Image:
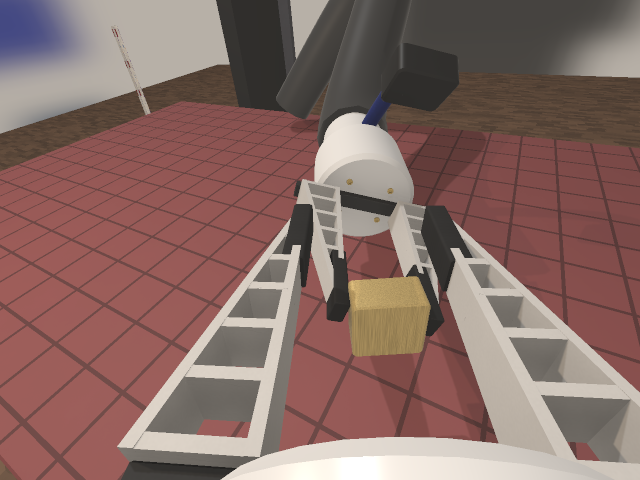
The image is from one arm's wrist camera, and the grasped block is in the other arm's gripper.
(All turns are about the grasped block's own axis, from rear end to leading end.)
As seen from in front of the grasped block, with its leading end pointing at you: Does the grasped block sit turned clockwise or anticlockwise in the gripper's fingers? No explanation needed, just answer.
anticlockwise

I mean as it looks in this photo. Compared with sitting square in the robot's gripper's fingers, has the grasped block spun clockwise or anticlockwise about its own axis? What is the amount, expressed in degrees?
anticlockwise, 18.2 degrees

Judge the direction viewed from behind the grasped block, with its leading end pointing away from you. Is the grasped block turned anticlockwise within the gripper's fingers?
no
